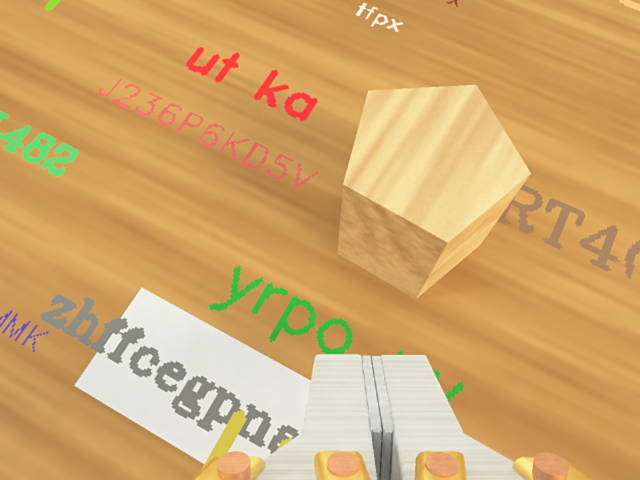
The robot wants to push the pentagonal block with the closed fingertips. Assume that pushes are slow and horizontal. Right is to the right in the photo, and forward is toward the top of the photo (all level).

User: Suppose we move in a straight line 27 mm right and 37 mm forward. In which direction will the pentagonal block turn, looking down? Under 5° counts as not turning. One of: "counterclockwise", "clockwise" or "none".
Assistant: counterclockwise

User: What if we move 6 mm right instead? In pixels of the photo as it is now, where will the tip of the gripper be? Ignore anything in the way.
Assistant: (398, 380)

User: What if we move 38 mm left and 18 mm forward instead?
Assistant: (187, 292)

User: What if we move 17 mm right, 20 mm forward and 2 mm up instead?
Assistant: (448, 281)
